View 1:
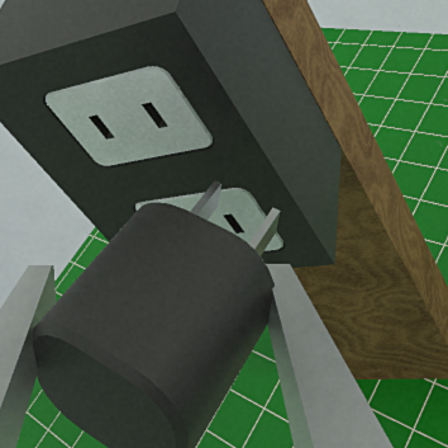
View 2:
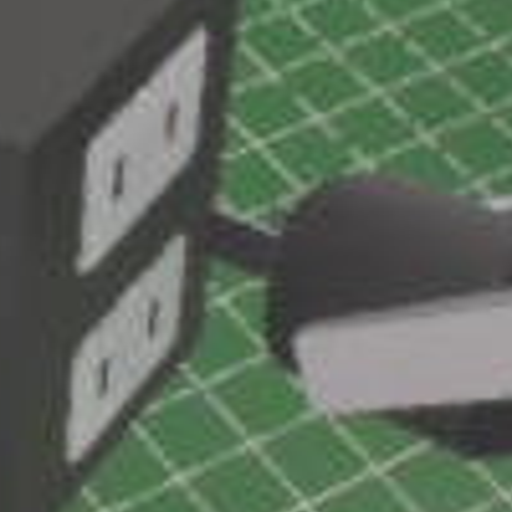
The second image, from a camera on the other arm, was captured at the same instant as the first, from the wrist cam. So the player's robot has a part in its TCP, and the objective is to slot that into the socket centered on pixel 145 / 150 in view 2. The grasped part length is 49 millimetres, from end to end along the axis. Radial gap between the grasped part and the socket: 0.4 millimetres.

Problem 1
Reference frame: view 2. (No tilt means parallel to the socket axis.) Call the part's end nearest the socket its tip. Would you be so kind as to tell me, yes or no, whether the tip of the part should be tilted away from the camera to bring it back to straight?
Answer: No

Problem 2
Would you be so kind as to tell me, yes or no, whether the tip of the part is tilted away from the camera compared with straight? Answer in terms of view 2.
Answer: Yes

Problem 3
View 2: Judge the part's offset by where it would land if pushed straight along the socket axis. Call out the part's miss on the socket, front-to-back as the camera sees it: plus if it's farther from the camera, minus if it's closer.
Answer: +27.7 mm

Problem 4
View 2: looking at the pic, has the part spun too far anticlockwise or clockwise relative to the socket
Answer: clockwise

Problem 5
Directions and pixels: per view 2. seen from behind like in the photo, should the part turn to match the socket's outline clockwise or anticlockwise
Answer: anticlockwise

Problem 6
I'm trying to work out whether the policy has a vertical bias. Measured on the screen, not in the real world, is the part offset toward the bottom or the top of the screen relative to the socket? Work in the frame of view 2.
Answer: Bottom

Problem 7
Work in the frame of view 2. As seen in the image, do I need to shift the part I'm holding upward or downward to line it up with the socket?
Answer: upward

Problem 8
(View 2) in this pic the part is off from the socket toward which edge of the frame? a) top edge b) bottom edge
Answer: b
